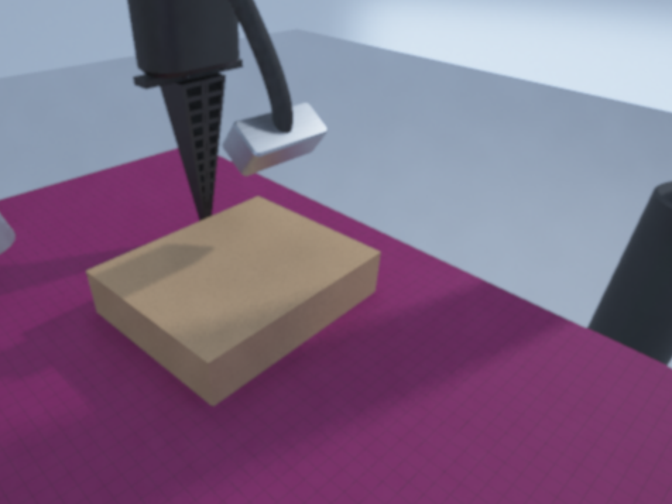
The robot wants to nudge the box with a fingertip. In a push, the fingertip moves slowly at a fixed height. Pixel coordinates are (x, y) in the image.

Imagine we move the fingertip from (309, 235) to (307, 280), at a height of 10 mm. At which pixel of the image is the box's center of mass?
(239, 281)

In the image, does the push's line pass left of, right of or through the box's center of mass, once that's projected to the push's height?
Right of it

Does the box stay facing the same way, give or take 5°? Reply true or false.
false
